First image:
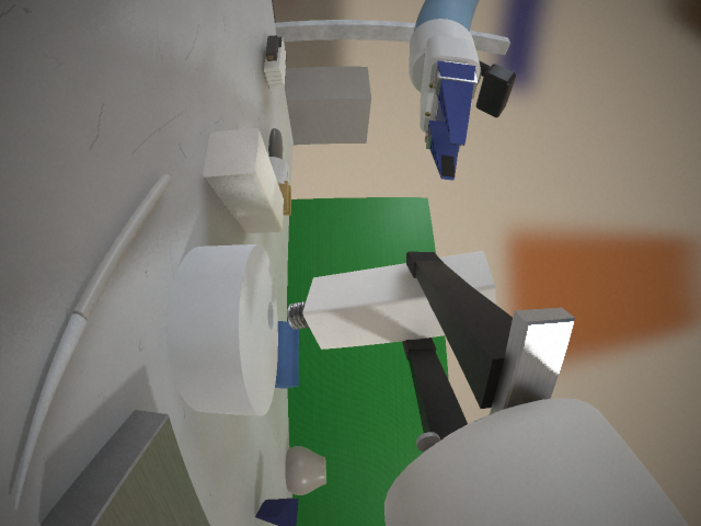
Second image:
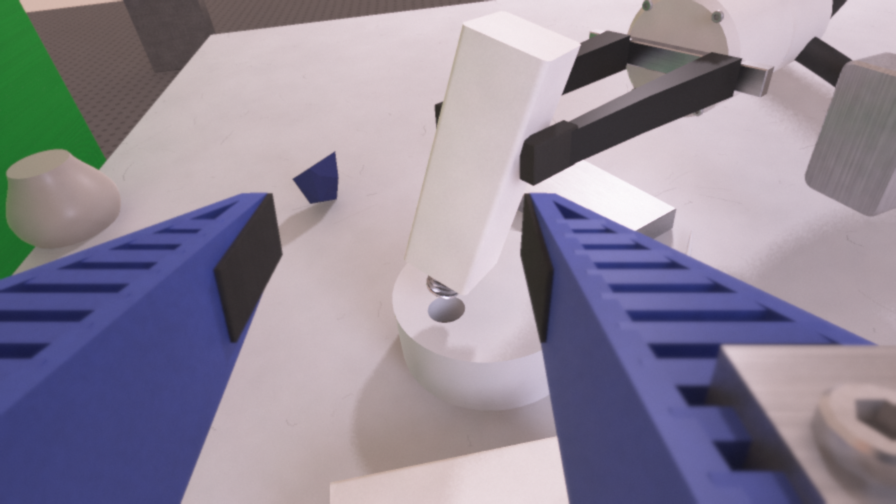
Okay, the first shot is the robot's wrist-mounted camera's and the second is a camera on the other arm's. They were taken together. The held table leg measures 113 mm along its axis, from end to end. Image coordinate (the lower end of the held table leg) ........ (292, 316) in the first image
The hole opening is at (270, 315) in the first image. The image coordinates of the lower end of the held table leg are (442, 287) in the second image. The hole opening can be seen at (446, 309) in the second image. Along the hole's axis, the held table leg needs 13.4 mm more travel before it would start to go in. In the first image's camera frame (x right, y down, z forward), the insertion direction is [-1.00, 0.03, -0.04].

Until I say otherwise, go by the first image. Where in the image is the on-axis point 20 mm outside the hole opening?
(303, 315)
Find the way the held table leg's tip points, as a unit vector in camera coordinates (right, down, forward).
[-0.95, 0.16, 0.26]
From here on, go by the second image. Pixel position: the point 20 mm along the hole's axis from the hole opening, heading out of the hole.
(441, 276)
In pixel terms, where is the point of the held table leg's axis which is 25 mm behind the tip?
(456, 244)
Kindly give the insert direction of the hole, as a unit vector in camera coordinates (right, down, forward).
[0.10, 0.77, 0.63]
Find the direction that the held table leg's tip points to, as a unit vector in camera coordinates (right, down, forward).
[-0.23, 0.75, 0.62]
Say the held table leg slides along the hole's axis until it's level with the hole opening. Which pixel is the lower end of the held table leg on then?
(445, 308)
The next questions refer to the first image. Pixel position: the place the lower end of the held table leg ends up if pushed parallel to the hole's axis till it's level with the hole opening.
(270, 316)
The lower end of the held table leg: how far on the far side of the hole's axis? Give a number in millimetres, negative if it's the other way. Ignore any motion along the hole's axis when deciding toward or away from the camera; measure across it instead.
0.1
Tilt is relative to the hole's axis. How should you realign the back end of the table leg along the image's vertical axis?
Tilt it down
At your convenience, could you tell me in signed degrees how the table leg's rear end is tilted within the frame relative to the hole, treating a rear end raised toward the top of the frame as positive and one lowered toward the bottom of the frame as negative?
+5.0°
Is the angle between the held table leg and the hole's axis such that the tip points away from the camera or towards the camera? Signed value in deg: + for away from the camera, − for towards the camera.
18.4
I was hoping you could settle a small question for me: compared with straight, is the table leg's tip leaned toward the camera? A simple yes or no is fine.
No
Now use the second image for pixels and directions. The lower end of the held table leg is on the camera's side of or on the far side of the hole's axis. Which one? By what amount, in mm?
0.3 mm to the far side
